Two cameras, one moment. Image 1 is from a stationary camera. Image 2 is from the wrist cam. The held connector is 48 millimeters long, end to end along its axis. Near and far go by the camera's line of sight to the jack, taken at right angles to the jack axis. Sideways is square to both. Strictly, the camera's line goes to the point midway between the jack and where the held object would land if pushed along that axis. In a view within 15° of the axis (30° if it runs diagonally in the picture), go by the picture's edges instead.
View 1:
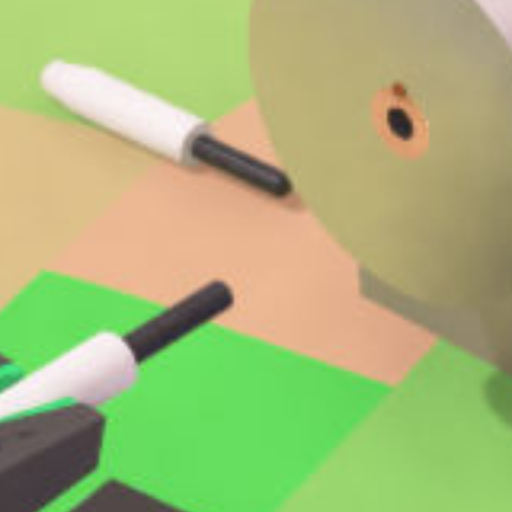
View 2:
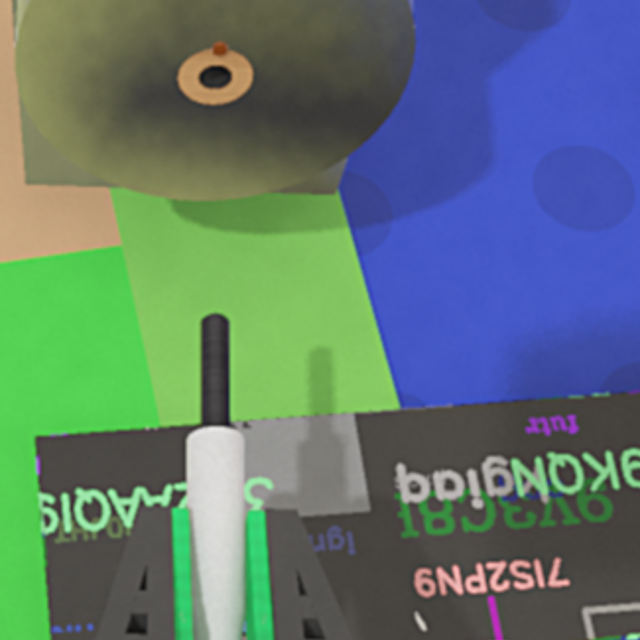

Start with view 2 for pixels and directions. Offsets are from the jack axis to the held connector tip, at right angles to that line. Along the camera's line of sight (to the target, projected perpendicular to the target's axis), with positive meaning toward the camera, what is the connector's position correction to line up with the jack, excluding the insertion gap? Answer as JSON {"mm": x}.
{"mm": 8.2}

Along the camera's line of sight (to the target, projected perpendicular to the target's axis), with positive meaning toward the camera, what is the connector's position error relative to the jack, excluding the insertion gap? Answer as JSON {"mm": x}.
{"mm": -8.2}

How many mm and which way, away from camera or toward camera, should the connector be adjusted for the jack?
8.2 mm toward the camera.
